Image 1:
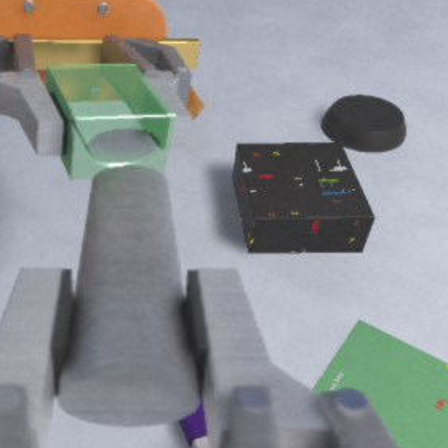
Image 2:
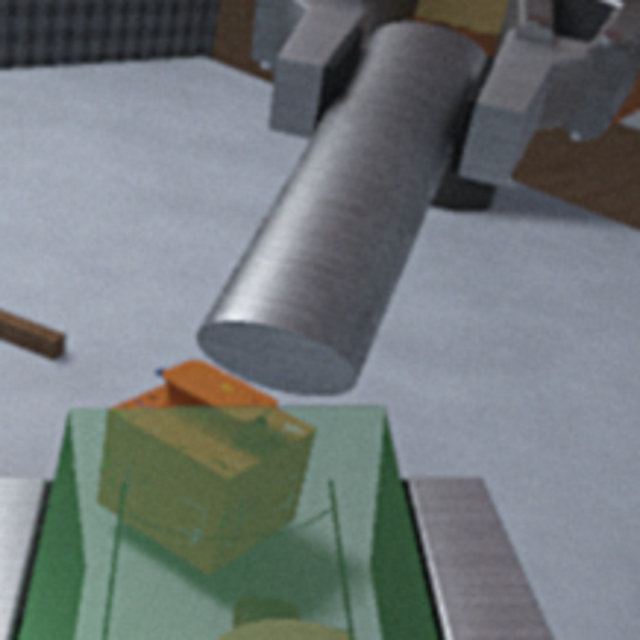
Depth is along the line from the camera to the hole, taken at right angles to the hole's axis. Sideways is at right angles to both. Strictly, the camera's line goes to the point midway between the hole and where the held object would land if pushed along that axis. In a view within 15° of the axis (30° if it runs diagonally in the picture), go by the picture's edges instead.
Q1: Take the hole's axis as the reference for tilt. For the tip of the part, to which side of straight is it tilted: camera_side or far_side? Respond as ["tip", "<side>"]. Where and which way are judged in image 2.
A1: ["tip", "far_side"]

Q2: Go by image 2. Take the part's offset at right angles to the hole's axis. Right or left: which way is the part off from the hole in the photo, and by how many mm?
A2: Right, 7.1 mm

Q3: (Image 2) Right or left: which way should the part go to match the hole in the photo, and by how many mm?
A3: Left, 7.1 mm

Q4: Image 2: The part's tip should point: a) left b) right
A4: b

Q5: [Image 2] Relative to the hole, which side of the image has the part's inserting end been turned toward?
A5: Left

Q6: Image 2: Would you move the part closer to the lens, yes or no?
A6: No
